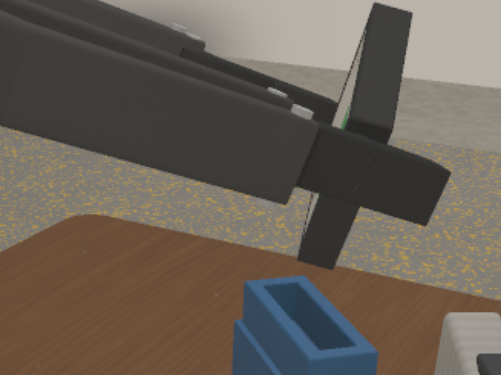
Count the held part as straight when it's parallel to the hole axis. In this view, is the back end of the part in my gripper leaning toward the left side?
No
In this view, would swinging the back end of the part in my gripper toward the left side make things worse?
No
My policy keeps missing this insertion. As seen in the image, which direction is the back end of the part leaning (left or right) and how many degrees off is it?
Right, 11 degrees
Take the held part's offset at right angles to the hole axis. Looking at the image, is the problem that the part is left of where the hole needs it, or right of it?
It's right of it.
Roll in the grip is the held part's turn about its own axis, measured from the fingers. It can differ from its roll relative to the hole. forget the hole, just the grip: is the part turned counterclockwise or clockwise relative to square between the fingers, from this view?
clockwise
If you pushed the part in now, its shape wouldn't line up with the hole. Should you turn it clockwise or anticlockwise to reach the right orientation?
Turn it anticlockwise.
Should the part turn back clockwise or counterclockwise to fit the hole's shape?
counterclockwise
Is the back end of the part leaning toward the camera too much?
Yes
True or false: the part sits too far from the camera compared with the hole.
True
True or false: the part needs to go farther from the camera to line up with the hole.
False
